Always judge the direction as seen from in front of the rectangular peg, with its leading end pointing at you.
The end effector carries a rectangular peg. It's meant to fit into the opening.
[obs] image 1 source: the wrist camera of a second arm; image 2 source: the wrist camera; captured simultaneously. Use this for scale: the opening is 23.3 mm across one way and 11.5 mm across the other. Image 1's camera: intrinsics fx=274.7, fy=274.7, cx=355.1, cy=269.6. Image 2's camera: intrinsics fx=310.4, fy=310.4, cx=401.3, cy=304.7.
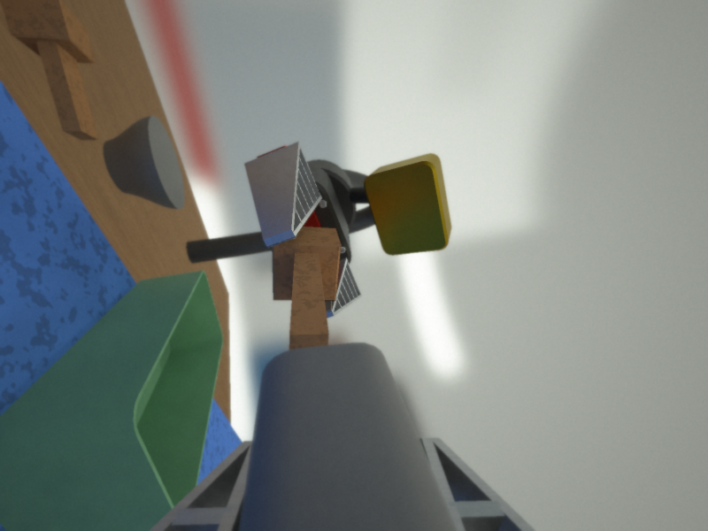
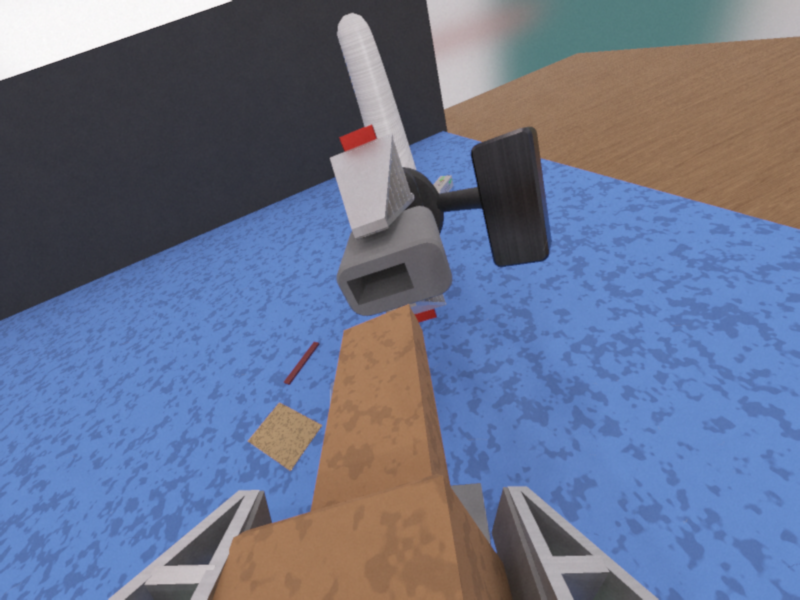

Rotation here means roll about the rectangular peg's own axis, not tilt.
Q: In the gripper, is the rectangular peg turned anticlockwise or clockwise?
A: clockwise
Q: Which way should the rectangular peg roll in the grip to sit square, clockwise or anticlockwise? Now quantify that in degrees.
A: 26° anticlockwise
